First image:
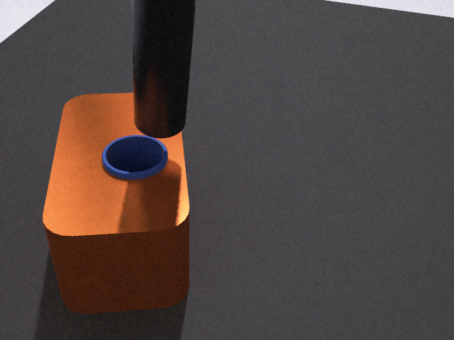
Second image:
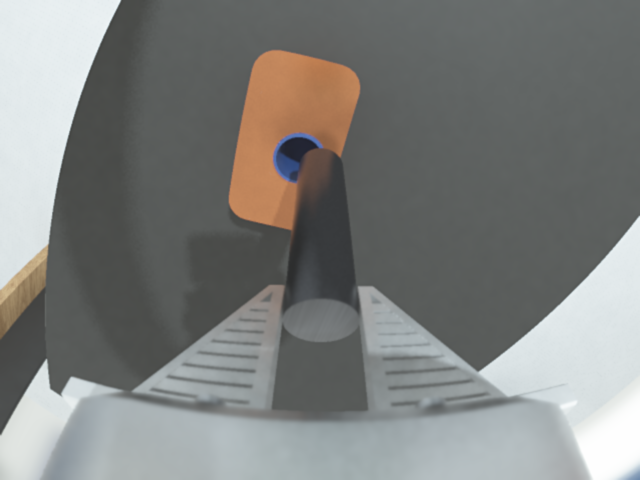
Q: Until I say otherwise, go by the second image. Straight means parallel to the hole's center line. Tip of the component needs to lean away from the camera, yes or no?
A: Yes
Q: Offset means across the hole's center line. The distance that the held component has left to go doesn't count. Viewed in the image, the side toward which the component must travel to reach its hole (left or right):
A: Left
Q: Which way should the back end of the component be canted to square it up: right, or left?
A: It should be canted left.
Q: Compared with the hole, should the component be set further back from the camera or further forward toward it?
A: Further back
